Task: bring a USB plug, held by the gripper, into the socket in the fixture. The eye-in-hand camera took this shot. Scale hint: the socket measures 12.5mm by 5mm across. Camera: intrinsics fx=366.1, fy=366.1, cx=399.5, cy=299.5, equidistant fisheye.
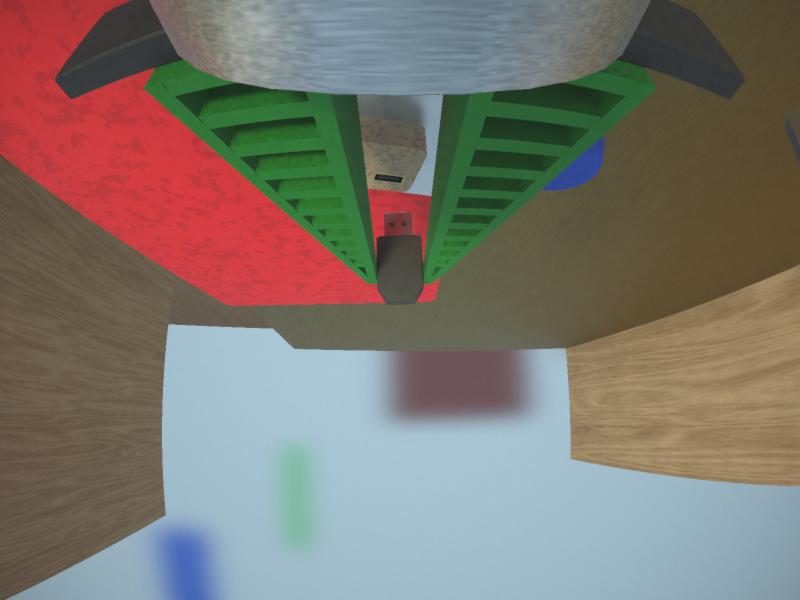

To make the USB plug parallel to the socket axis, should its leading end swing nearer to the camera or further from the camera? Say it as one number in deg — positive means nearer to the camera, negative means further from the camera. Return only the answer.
0

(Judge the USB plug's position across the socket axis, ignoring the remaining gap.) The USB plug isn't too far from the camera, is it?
Yes, it is.

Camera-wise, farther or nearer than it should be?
Farther

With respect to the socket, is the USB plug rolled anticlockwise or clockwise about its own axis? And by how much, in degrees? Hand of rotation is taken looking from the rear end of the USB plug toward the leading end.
14° anticlockwise

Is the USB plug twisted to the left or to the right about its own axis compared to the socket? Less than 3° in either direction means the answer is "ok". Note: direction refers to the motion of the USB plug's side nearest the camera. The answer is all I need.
Left

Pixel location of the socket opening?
x=388, y=178

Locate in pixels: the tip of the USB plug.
x=397, y=214

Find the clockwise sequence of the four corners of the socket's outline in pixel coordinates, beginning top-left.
x=375, y=173, x=403, y=177, x=400, y=183, x=373, y=179

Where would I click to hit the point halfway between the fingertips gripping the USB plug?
x=400, y=278

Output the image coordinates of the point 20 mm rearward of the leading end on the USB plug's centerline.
x=399, y=257

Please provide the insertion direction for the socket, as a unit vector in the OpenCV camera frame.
[-0.01, -0.96, 0.27]

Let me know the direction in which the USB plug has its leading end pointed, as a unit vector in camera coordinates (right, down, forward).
[-0.04, -0.96, 0.27]

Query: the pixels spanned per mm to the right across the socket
2.3

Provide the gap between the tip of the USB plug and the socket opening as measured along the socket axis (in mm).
17

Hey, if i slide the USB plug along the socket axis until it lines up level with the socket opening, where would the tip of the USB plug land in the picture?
x=397, y=182
